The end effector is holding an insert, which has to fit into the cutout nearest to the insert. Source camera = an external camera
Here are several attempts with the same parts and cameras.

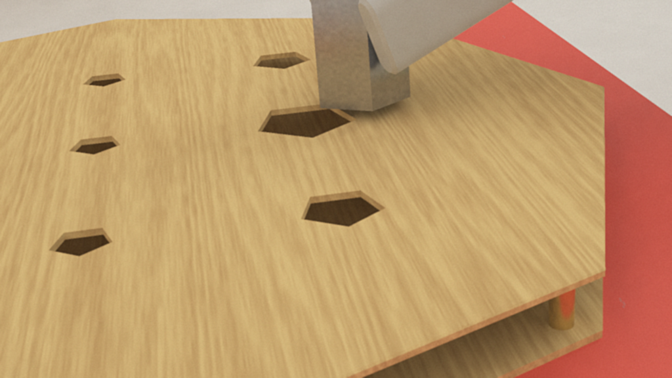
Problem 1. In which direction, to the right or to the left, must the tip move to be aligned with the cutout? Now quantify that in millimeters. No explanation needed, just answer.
16.0 mm left
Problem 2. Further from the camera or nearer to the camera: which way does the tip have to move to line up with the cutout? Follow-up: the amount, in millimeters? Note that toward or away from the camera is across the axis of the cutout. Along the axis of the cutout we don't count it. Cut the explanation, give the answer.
7.2 mm nearer
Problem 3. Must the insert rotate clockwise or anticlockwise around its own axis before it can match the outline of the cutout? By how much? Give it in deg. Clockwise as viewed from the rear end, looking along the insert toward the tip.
1° clockwise
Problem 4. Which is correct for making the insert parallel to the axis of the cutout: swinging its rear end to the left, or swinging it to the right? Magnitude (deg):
1° right
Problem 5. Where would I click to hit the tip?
[362, 98]
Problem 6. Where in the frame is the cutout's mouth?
[305, 120]

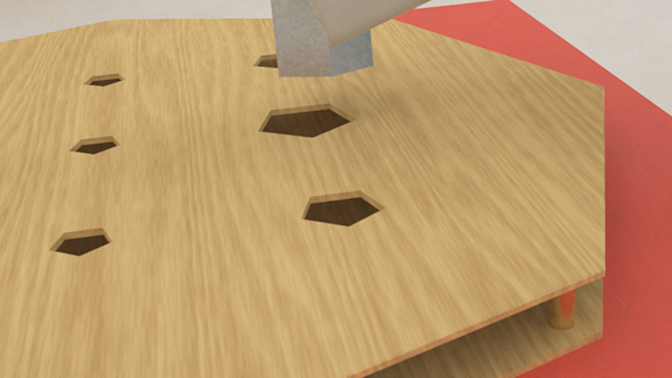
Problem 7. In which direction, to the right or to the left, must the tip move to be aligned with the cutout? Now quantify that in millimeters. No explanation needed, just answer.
6.2 mm left
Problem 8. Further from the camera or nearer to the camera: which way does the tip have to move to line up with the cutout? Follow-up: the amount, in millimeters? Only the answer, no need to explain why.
1.3 mm nearer
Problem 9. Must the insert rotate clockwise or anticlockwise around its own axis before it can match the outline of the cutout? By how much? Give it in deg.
0°
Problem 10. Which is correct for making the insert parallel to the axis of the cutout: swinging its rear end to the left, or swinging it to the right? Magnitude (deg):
1° right
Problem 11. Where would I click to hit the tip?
[324, 69]
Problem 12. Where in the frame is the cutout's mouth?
[305, 120]

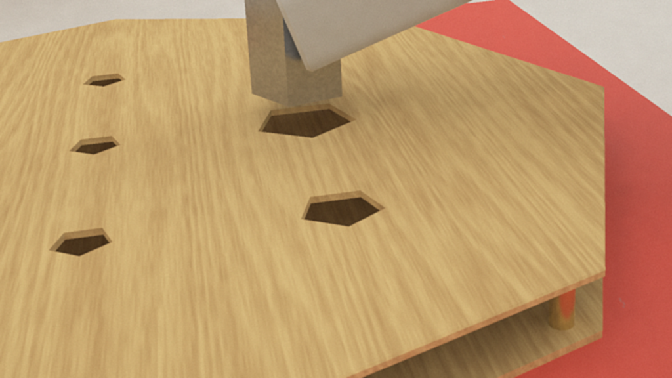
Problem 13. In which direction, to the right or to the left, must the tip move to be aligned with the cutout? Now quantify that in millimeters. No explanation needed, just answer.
0.7 mm right
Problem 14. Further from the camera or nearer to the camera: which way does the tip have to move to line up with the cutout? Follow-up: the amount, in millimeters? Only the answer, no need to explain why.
6.7 mm nearer
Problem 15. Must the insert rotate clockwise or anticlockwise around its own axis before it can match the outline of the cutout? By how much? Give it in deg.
21° anticlockwise
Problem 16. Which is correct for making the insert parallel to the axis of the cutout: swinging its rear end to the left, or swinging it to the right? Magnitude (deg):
1° left
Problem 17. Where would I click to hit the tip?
[300, 90]
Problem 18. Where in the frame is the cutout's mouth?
[305, 120]

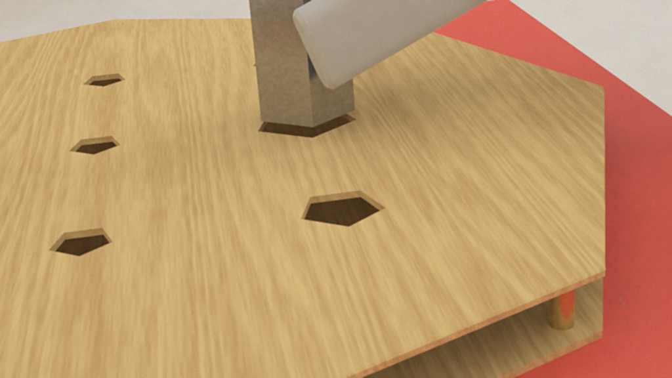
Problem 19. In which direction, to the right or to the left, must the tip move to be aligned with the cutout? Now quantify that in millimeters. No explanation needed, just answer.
0.5 mm left
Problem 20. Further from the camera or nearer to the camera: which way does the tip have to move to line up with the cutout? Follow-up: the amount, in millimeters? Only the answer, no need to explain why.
0.0 mm
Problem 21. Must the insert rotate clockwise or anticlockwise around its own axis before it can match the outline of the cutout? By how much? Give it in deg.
0°
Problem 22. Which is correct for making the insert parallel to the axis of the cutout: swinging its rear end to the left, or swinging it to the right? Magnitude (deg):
0°
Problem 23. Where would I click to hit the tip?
[306, 110]
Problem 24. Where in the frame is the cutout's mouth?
[305, 120]

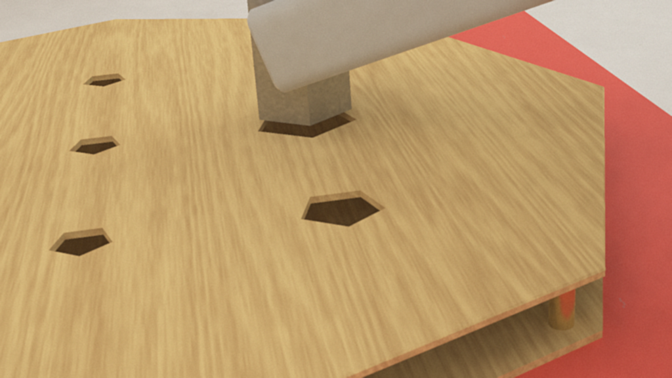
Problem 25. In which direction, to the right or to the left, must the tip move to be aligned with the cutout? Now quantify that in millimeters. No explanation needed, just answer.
0.2 mm right
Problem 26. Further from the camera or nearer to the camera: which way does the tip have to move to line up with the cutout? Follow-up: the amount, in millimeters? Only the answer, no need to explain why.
3.8 mm nearer
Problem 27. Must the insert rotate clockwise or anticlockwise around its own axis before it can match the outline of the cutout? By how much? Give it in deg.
0°
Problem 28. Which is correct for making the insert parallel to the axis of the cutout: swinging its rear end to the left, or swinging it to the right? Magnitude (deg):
0°
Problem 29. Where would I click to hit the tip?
[303, 109]
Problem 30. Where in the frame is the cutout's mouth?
[305, 120]

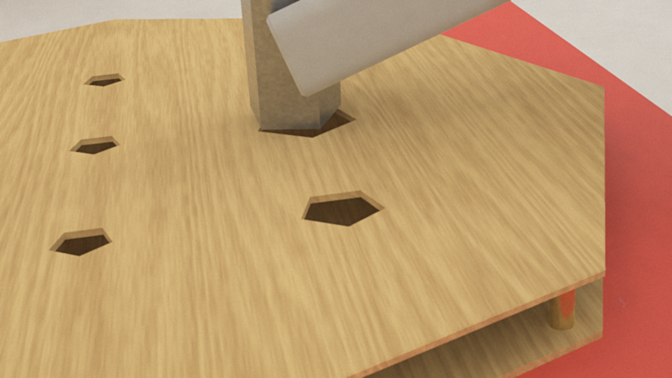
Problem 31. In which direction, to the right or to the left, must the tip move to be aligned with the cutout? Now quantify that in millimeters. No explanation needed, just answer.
2.8 mm right
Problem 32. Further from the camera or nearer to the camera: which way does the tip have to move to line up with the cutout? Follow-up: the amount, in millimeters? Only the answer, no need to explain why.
2.4 mm nearer
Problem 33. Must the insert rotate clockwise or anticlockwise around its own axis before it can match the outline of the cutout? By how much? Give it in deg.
23° clockwise
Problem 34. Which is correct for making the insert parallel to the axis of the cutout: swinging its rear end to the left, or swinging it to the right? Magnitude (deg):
1° left
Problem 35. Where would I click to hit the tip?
[294, 111]
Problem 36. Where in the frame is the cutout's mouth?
[305, 120]

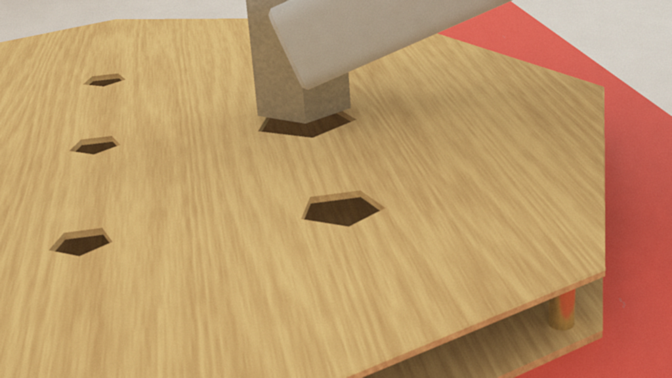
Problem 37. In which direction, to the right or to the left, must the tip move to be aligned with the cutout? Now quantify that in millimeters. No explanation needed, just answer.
0.1 mm right
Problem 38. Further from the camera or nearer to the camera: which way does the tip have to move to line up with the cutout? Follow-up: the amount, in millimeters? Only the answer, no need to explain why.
4.2 mm nearer
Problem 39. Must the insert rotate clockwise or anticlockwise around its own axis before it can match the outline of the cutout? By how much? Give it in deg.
6° anticlockwise
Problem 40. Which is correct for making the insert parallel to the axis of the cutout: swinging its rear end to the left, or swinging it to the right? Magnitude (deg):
0°
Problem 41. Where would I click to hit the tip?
[303, 106]
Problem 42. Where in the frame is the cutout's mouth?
[305, 120]

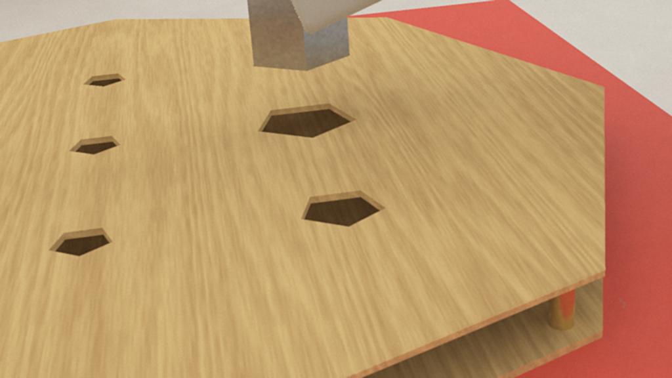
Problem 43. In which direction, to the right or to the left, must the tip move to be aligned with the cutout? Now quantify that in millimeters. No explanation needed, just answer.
0.0 mm
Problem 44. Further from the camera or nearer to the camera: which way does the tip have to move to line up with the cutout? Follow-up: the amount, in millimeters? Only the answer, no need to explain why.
0.0 mm
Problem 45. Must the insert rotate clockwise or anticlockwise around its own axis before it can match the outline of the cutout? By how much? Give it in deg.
0°
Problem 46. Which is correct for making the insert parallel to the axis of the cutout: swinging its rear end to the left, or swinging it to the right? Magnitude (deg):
0°
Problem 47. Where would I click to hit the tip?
[300, 56]
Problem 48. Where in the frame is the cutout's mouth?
[305, 120]
